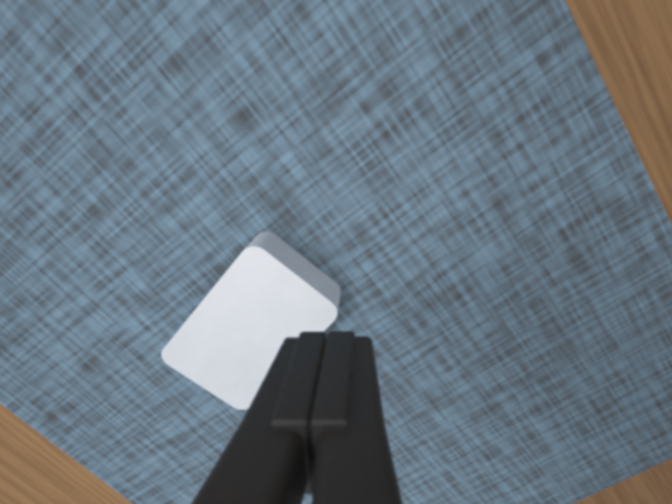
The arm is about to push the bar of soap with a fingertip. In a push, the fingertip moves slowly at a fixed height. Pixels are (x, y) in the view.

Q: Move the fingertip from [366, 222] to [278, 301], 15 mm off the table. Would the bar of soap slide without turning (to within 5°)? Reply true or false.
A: true
